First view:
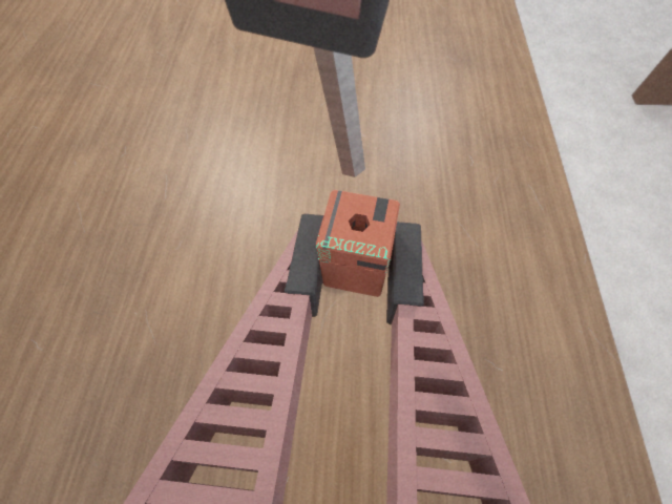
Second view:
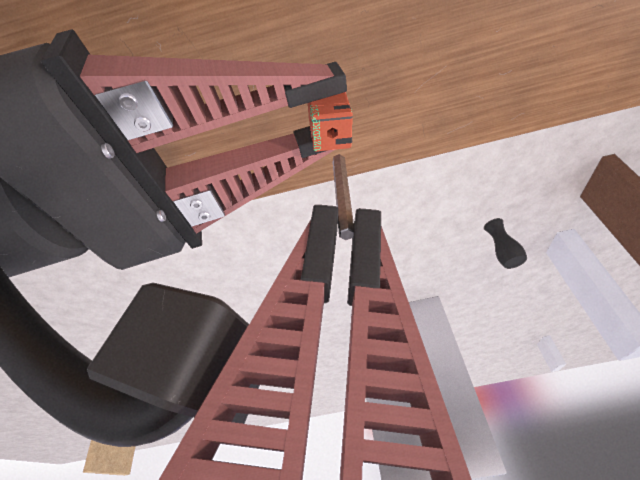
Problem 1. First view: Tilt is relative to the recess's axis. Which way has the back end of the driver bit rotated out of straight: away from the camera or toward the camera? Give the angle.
Toward the camera, 4°
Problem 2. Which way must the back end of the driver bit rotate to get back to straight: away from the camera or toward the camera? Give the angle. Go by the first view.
Away from the camera, 4°
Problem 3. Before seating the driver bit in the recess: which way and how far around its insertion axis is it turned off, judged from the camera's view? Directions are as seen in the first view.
clockwise 8°
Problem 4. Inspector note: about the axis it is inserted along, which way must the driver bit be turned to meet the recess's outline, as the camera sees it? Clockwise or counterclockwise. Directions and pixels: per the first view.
counterclockwise
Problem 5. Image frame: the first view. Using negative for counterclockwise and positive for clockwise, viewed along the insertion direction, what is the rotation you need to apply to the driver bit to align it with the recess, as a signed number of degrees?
-8°
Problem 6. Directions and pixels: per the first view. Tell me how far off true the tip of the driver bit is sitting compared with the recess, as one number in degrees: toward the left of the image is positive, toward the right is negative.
-7°
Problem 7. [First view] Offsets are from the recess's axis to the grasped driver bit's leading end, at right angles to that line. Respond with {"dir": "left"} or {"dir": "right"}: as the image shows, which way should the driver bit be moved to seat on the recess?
{"dir": "right"}
